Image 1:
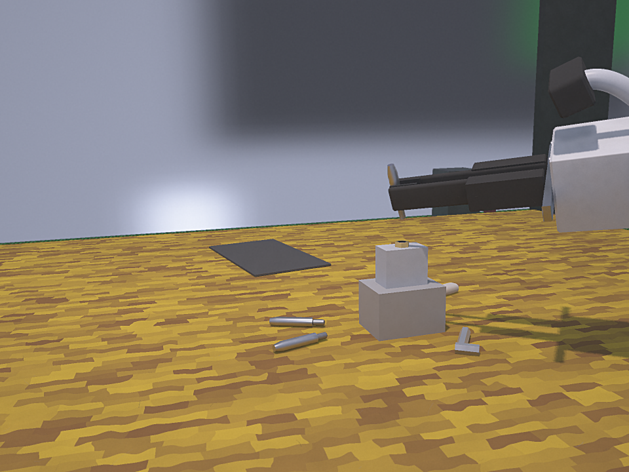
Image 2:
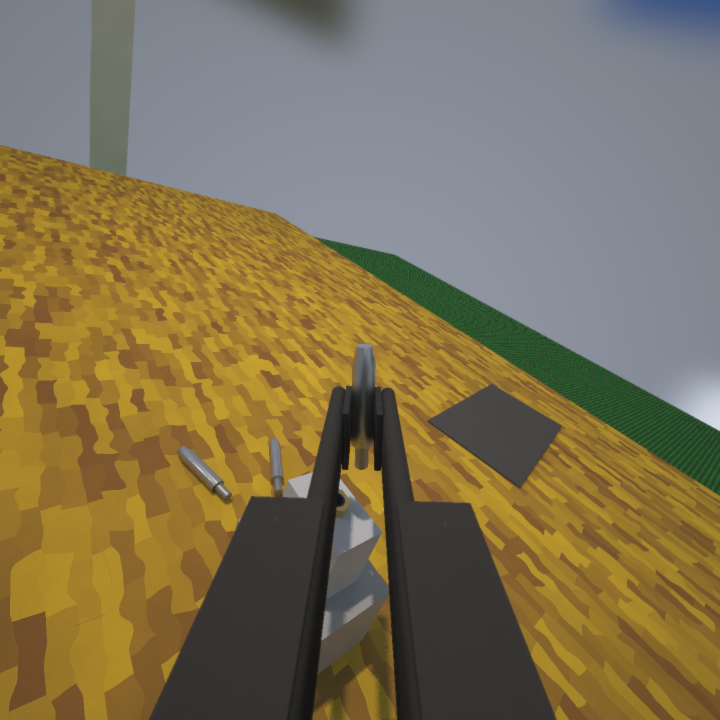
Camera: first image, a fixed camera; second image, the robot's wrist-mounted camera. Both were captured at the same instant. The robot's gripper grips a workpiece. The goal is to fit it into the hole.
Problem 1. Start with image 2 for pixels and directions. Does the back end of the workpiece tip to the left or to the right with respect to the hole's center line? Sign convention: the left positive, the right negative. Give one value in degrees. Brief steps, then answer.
Lower end at [361, 467]
50 mm back along its center line: [364, 348]
If it were straight, that would be at [407, 362]
The difference has a component of 45.3 px to the left
At about 2.8 px/mm, that's 45.3 / 2.8 = 16.2 mm
Its back end leans asin(16.2 / 50) = 19° that way, so its lower end points to the right
=> +19
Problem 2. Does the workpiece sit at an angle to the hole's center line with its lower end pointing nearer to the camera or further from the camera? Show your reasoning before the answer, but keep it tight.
If it were straight, the workpiece would be seen about 51° from end-on
It's seen about 56° from end-on
Its back end leans 56 - 51 = 5° further from the camera, so its lower end points nearer to the camera
=> nearer
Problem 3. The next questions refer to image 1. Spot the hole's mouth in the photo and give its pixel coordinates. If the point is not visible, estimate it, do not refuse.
[401, 241]
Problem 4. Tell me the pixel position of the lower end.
[403, 218]
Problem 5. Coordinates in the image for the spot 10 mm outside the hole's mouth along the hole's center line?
[402, 230]
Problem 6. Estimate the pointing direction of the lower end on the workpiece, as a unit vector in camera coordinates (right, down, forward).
[0.27, 0.88, 0.39]
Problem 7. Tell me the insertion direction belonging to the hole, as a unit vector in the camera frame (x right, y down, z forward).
[0.02, 0.98, 0.19]
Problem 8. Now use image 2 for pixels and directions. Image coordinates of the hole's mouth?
[336, 499]
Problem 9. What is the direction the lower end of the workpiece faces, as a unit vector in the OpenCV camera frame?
[-0.02, 0.95, 0.30]
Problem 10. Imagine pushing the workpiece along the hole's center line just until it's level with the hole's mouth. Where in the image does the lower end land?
[346, 501]
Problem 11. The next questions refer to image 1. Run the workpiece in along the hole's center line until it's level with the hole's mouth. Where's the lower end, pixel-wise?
[402, 240]
